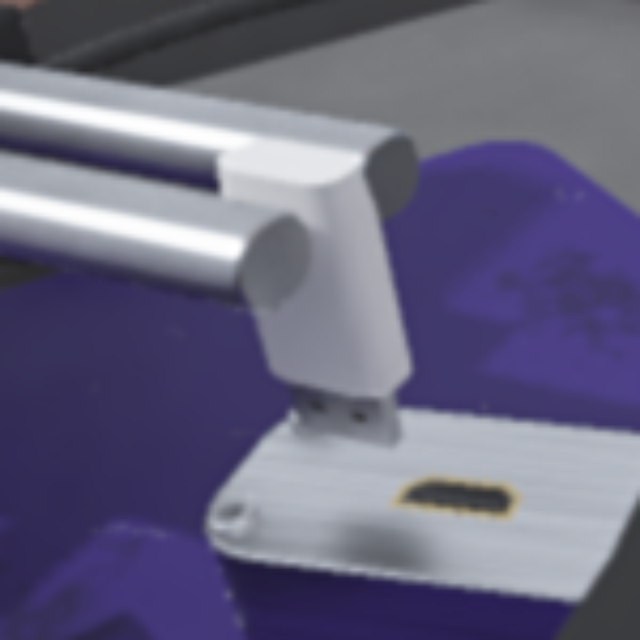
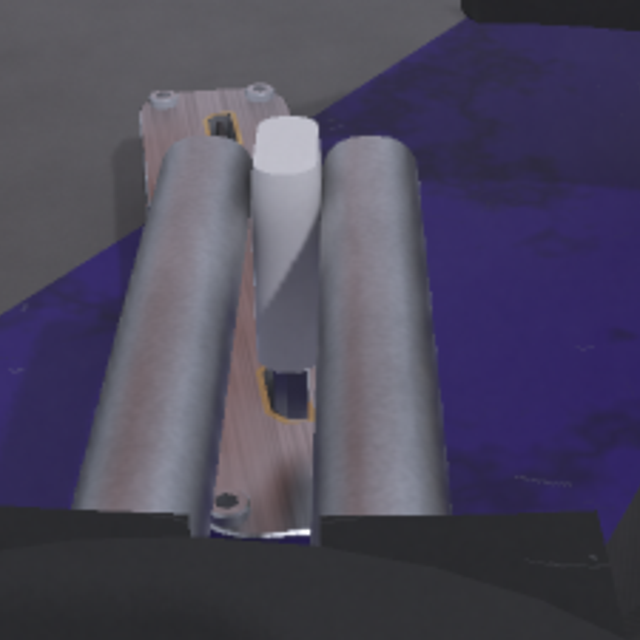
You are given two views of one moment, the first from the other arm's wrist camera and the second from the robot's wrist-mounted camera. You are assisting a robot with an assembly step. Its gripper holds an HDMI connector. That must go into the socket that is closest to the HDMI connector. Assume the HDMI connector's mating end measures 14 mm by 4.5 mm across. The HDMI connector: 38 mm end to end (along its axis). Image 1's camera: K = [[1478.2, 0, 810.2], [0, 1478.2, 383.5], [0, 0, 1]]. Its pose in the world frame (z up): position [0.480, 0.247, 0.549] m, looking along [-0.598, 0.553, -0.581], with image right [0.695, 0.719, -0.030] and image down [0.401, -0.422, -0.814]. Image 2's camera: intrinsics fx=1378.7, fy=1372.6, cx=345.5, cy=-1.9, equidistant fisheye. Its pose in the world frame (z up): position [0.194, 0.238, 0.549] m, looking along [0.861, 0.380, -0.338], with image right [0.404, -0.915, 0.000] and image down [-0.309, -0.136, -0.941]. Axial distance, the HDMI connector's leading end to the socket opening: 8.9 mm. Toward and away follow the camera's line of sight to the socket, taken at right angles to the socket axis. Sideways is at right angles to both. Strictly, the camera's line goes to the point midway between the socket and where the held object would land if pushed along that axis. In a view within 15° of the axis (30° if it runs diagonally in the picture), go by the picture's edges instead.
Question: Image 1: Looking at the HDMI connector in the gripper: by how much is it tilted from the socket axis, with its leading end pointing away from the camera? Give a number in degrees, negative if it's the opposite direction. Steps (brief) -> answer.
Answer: If it were straight, the HDMI connector would be seen about 55° from end-on
It's seen about 55° from end-on
Its tail end leans 55 - 55 = 0°
Final answer: 0
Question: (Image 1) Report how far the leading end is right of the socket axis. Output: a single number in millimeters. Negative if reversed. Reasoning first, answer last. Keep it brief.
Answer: Leading end at [356, 429], socket at [459, 496]
Gap along the axis ≈ 8.9 mm
Pushed straight in, it lands at [370, 484]
Its miss has a component of 83.7 px left
Scale that way ≈ 8.05 px/mm
Offset = 83.7 / 8.05 = 10.4 mm
Final answer: -10.4
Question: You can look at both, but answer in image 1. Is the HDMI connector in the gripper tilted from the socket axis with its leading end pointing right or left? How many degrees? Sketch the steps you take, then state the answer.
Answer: Leading end at [356, 429]
30 mm back along its center line: [302, 220]
If it were straight, that would be at [301, 221]
The difference has a component of 1.2 px right
At about 9.14 px/mm, that's 1.2 / 9.14 = 0.1 mm
Its tail end leans asin(0.1 / 30) = 0° that way
Final answer: 0°
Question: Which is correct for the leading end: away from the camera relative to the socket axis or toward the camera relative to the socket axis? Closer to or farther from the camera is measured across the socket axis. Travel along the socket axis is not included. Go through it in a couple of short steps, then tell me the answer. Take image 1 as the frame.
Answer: Image 1: leading end at [356, 429], socket at [459, 496]
Image 2: leading end at [293, 390], socket at [284, 389]
Let g be the gap along the axis, d the offset away from image 1's camera, and s the offset to the right in image 1
s ≈ -10.4 mm
In image 1 it looks 11.1 mm out along the axis: 0.79 g + 0.62 d + 0.02 s = 11.1
In image 2 it looks -0.1 mm out along the axis: 0.81 g - 0.37 d + 0.45 s = -0.1
Solving: g = 8.8 mm, d = 7.0 mm
Final answer: away
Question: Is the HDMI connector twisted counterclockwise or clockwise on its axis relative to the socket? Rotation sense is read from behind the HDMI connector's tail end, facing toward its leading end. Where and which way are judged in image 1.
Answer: clockwise
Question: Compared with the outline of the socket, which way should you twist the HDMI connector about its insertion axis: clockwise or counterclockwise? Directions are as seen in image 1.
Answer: Twist it counterclockwise.
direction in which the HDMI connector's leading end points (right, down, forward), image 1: [0.03, 0.82, 0.58]
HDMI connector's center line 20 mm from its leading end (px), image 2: [289, 265]
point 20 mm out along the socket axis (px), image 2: [280, 275]
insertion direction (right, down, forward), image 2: [0.00, 0.94, 0.34]
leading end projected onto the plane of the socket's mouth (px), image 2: [294, 441]
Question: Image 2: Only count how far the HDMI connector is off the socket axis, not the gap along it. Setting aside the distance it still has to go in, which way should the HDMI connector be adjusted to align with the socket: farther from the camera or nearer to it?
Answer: Farther
